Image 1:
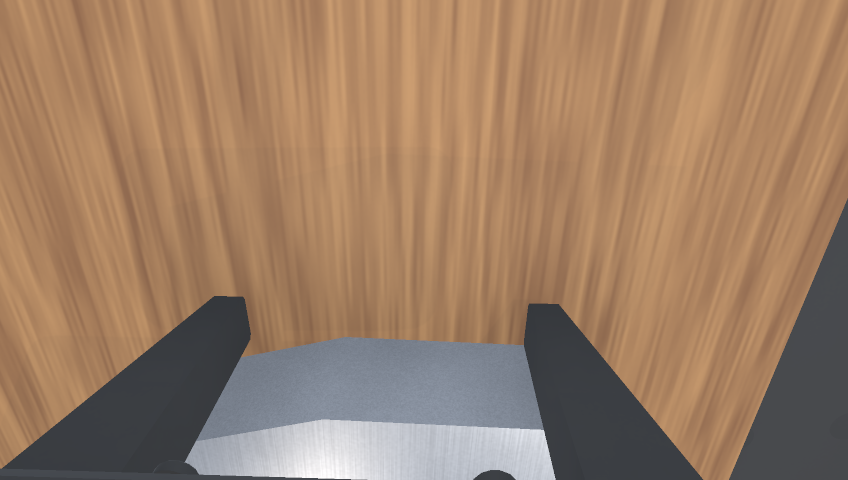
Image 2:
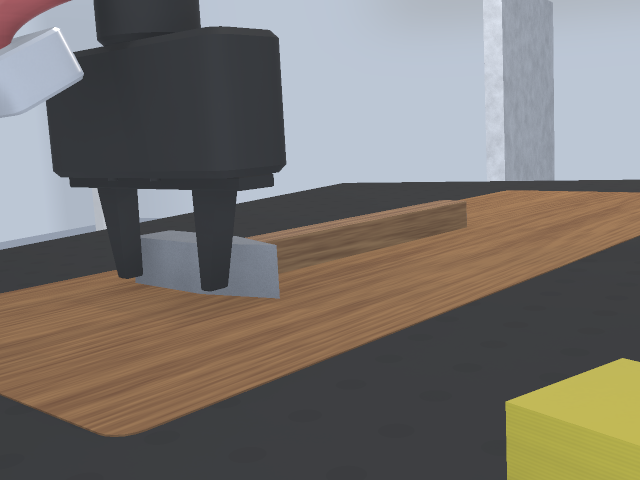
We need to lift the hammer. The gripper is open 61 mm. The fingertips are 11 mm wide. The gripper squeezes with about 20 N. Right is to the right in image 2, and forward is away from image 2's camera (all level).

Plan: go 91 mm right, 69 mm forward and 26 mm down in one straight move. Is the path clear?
No.
